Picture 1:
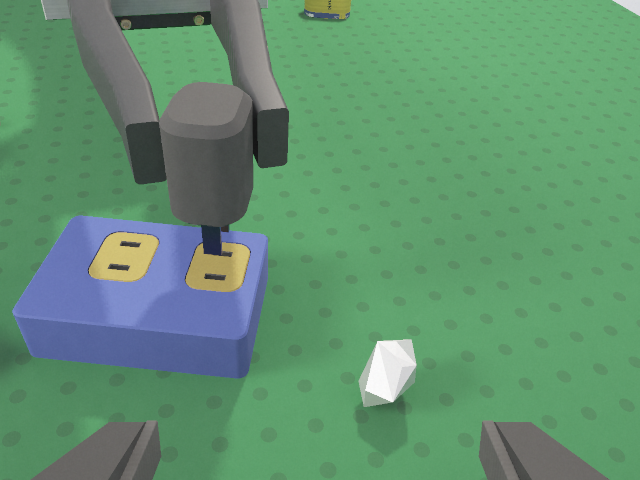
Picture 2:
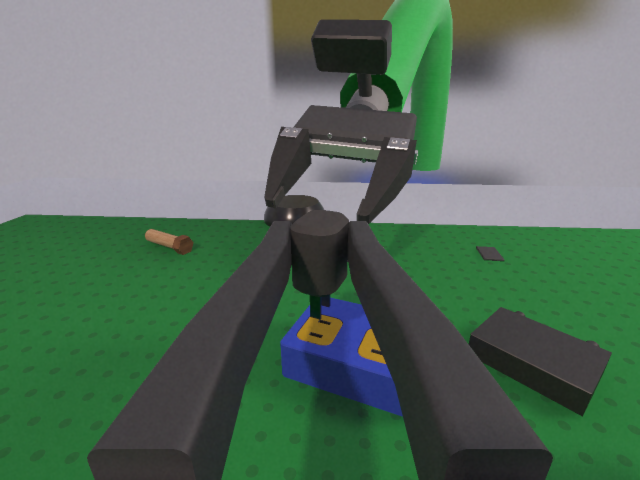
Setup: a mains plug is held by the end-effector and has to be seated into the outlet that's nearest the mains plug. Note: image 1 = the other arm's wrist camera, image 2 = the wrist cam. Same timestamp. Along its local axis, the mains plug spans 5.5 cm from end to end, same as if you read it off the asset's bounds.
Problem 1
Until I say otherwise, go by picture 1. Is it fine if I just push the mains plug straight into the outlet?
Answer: Yes. It's lined up and straight, so guide it straight in.

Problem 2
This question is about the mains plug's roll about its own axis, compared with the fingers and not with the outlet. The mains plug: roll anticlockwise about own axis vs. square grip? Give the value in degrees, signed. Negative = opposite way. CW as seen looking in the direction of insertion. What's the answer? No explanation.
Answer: -23.1

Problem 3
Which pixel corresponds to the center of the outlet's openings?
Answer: (218, 264)

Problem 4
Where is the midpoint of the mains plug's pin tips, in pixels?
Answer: (217, 242)

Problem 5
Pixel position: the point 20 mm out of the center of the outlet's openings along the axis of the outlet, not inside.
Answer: (215, 223)

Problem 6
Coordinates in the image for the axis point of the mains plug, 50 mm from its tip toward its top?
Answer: (208, 118)

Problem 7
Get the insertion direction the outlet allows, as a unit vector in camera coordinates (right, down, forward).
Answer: [-0.06, 0.75, 0.66]

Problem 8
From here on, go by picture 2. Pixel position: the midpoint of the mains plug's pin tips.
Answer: (320, 311)

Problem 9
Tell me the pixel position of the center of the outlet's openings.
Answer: (320, 328)

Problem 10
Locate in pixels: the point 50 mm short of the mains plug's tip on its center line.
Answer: (320, 228)

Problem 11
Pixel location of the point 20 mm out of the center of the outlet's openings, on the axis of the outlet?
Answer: (320, 298)

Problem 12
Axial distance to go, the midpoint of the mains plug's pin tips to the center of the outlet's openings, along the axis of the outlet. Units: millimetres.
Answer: 11.3 mm

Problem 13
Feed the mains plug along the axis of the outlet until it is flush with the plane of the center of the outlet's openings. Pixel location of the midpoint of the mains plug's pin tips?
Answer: (320, 328)

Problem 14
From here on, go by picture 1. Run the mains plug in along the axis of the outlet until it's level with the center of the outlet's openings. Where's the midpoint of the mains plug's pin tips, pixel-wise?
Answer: (218, 264)
